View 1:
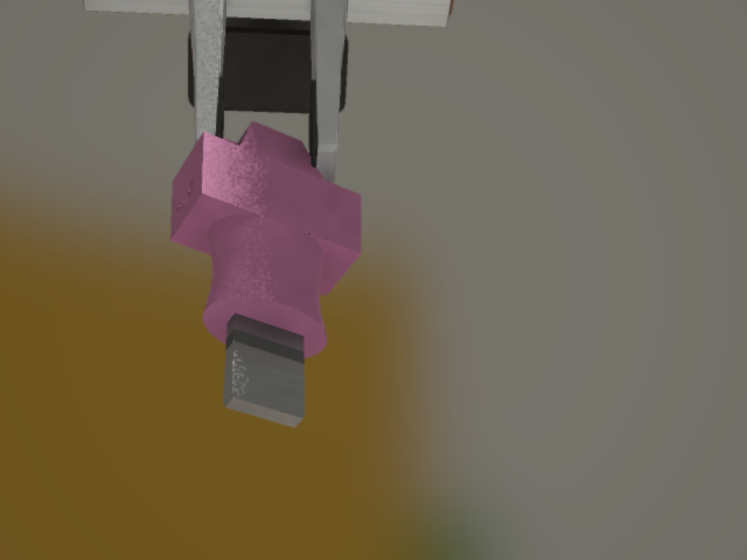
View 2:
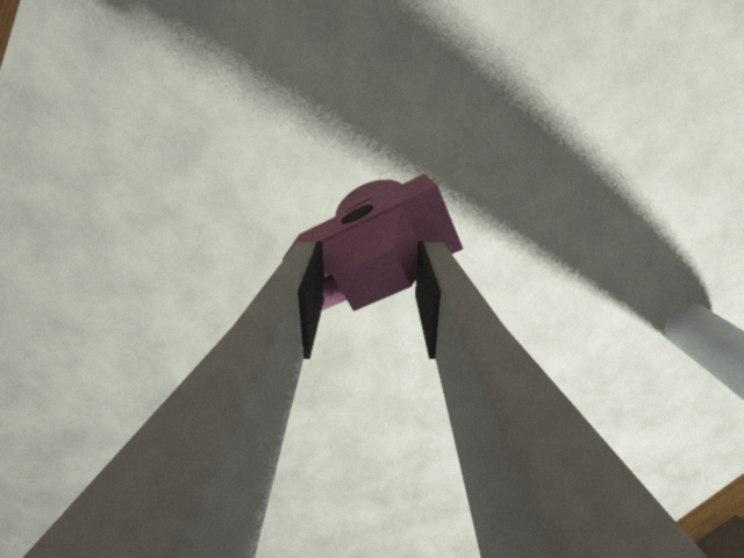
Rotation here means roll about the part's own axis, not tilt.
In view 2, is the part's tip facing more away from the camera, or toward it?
Away
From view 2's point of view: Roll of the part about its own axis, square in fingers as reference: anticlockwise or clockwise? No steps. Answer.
Anticlockwise
